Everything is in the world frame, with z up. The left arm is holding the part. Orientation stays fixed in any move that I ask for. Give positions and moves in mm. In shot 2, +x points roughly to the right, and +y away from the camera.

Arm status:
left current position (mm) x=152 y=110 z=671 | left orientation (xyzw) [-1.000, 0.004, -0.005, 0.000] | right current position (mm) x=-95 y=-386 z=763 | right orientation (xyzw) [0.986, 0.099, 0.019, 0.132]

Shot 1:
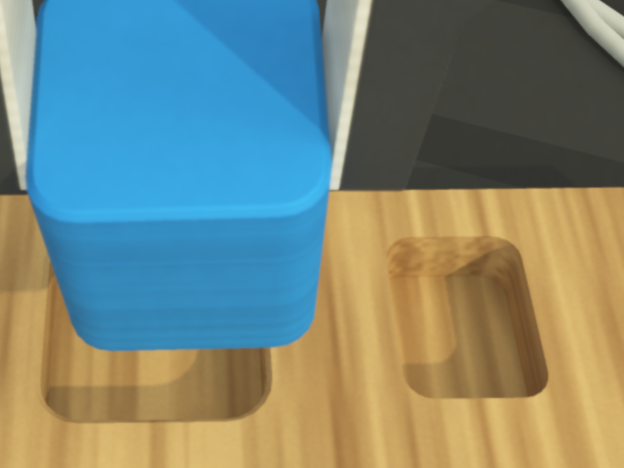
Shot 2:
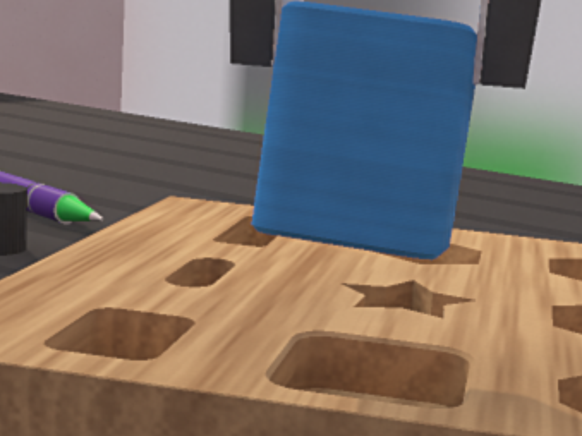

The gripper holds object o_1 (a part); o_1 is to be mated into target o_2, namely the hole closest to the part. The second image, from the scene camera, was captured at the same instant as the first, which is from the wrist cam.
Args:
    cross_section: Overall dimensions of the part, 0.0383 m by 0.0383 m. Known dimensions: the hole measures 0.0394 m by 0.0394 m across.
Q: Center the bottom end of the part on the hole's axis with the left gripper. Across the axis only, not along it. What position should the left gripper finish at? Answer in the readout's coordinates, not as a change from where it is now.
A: x=159 y=108 z=671
